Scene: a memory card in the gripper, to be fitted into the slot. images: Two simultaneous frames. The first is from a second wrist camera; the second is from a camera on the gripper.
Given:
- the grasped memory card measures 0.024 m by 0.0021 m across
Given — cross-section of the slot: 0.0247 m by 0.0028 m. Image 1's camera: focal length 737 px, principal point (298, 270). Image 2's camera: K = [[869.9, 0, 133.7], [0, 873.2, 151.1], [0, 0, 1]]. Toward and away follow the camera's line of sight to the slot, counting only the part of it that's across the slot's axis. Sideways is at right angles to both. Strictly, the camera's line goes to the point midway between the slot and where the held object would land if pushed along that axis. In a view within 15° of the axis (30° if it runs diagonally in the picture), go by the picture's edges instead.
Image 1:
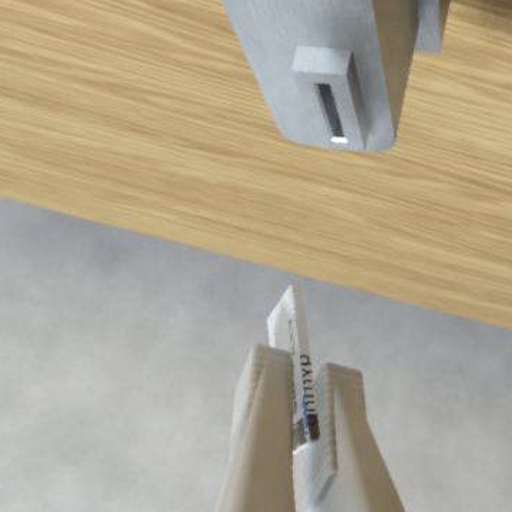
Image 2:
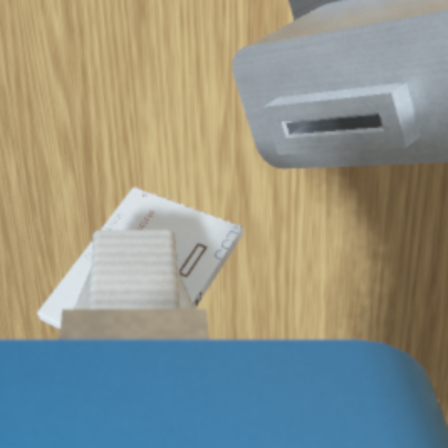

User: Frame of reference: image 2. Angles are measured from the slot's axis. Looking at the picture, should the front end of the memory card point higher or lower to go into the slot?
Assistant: lower
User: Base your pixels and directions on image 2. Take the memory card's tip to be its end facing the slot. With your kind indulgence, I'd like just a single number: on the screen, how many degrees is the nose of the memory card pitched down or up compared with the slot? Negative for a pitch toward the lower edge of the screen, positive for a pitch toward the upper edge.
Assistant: +18°
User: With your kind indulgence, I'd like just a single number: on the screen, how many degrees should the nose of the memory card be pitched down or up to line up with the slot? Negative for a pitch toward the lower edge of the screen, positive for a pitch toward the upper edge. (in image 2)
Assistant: -18°
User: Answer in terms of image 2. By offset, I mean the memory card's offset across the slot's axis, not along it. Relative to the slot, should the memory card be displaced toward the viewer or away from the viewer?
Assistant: Toward the viewer
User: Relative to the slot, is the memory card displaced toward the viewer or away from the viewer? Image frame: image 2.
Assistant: Away from the viewer
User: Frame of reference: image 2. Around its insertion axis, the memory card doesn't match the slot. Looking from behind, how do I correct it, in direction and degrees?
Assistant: Counter-clockwise by 26°
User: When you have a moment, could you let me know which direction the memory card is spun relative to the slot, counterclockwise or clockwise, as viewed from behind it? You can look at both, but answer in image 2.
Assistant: Clockwise
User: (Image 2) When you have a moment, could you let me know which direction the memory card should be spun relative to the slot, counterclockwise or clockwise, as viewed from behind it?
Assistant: Counterclockwise
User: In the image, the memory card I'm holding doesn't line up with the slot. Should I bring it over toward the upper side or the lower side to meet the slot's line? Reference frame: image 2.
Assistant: lower
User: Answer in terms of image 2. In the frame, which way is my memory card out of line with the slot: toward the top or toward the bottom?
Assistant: top
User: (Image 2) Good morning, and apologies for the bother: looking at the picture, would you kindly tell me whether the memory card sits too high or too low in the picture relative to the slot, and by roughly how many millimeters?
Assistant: Too high, by 2 mm
